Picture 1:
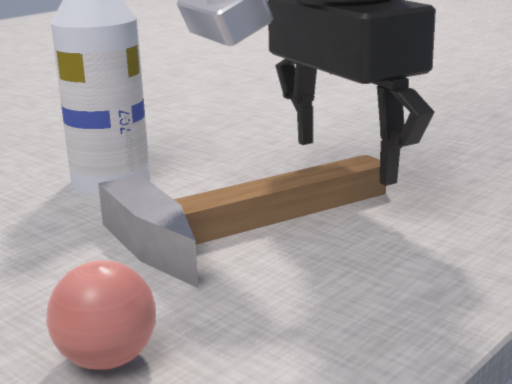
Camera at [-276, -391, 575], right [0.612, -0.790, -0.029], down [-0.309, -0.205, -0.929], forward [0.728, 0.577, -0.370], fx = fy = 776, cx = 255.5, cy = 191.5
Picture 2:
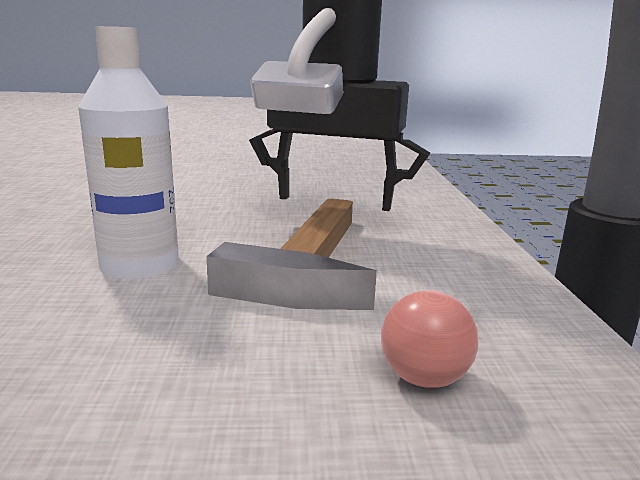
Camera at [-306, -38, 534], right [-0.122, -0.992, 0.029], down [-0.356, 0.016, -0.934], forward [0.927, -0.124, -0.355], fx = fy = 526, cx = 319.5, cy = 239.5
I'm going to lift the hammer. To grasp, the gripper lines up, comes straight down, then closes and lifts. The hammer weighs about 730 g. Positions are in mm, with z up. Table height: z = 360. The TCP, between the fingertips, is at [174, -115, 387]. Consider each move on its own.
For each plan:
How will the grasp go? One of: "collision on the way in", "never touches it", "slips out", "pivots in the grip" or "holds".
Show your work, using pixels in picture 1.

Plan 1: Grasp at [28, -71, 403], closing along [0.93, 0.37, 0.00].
Open fingertips: [119, 222] and [181, 165]
Their height above the table: 43 mm
Way in: clear.
Between the pads: nothing. They close 13 mm short of it.
Answer: never touches it

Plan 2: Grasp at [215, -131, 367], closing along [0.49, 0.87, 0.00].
Open fingertips: [358, 156] and [426, 196]
Their height above the table: 7 mm
Way in: clear.
Between the pads: nothing. They close 6 mm to the side of it.
Answer: never touches it
